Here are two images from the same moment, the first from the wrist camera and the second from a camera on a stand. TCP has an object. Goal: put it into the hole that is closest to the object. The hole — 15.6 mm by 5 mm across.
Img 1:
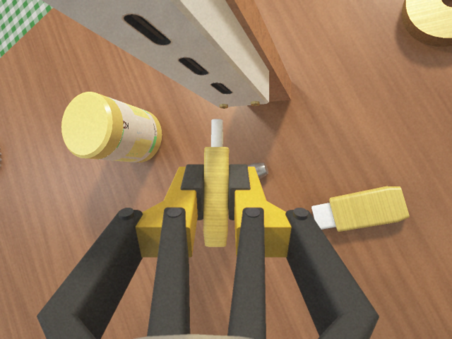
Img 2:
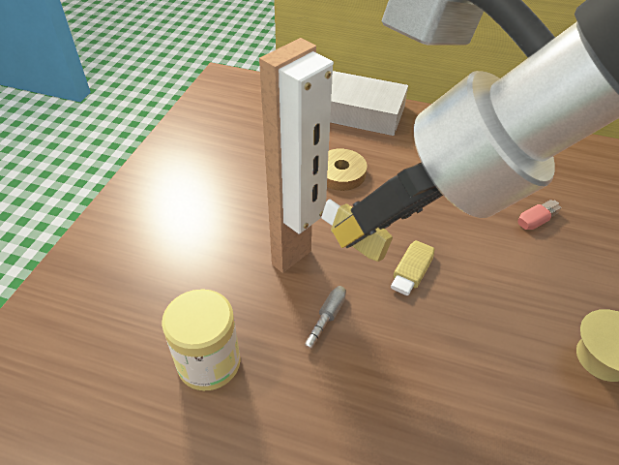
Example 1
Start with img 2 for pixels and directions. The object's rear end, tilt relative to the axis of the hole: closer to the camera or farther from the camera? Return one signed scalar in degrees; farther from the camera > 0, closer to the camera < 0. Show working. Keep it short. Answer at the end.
Leading end at [325, 208]
50 mm back along its center line: [384, 249]
If it were straight, that would be at [384, 249]
The difference has a component of 0.0 px closer to the camera
At about 0.55 px/mm, that's 0.0 / 0.55 = 0.0 mm
Its rear end leans asin(0.0 / 50) = 0° that way
Final answer: 0
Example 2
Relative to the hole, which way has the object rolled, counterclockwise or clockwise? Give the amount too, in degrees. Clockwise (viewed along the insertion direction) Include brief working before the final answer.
Across its leading end, its midline runs from [322, 218] to [329, 199]
Matched to the hole, that would run from [325, 216] to [326, 200]
So it's rolled about 21° clockwise
Final answer: Clockwise, 21°
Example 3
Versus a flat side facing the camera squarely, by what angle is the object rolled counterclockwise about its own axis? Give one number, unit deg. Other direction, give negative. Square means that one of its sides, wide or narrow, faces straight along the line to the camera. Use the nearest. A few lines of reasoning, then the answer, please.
Across its leading end, its midline runs from [322, 218] to [329, 199]
Square to the camera, that would run from [319, 218] to [332, 199]
So it's rolled about 32° counterclockwise
Final answer: 32
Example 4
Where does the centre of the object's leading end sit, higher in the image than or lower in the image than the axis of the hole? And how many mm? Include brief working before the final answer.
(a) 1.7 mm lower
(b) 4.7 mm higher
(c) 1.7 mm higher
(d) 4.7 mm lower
Leading end at [325, 208], hole at [315, 193]
Gap along the axis ≈ 13.2 mm
Pushed straight in, it lands at [311, 199]
Its miss has a component of 6.9 px down in the image
Scale that way ≈ 1.48 px/mm
Offset = 6.9 / 1.48 = 4.7 mm
Final answer: d
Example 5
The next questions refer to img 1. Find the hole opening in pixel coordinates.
[222, 88]
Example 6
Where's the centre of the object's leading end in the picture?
[217, 122]
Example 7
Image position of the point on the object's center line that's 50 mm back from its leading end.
[216, 240]
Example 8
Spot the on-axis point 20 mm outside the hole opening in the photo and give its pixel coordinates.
[221, 137]
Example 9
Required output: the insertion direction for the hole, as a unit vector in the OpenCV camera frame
[0.01, -1.00, 0.03]
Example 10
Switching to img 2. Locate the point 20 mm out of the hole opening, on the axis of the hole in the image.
[337, 207]
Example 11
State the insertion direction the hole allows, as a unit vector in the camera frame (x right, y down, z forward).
[-0.72, -0.52, 0.46]
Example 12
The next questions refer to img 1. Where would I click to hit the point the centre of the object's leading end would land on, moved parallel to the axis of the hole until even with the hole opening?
[218, 91]
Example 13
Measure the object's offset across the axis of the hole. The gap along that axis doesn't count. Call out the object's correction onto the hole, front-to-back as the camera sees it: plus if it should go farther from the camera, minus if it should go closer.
-4.4 mm
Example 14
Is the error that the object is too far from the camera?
Yes
